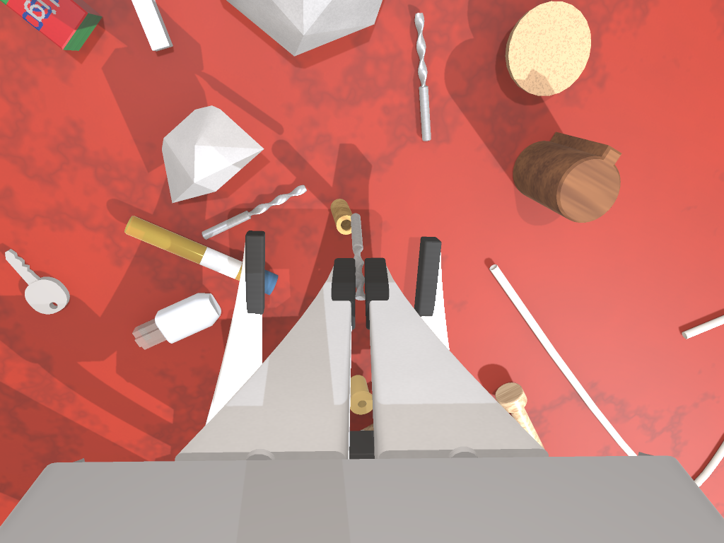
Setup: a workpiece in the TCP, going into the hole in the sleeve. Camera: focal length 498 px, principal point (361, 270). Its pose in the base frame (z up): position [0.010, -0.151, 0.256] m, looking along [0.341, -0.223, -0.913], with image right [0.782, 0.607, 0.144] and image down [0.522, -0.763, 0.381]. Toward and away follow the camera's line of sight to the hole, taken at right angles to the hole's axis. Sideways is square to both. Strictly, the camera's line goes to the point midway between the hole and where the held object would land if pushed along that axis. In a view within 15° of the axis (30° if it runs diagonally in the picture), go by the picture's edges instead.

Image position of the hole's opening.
(346, 225)
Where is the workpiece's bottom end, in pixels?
(355, 216)
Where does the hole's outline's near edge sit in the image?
(344, 220)
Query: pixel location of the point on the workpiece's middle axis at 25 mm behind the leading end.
(357, 247)
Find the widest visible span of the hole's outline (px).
11
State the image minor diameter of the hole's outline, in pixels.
10
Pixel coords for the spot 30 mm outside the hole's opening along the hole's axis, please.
(354, 246)
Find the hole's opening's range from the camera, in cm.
23.7 cm
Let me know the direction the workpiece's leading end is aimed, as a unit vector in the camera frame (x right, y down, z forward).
[-0.05, -0.60, 0.80]
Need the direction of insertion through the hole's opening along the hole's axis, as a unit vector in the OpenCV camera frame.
[-0.14, -0.38, 0.91]
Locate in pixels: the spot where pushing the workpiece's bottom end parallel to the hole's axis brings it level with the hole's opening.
(354, 214)
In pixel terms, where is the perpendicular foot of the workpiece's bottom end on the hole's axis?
(347, 227)
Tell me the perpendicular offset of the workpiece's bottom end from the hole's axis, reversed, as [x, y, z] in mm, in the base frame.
[0.1, -6.4, 0.0]
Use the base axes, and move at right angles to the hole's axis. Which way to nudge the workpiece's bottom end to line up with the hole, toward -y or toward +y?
-y
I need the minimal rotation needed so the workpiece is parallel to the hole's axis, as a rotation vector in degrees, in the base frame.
[-15, -4, 0]
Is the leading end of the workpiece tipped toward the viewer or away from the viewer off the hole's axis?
Toward
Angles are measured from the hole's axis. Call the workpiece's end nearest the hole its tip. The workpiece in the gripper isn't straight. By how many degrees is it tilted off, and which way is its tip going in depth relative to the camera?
11°, tip toward the camera
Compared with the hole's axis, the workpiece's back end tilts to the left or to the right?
Left
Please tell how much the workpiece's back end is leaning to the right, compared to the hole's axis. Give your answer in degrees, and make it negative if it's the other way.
-10
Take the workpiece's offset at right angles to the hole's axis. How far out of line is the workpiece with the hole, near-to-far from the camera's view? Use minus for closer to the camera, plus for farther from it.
-3.3 mm
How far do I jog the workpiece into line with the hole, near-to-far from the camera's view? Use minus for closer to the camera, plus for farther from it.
+3.3 mm
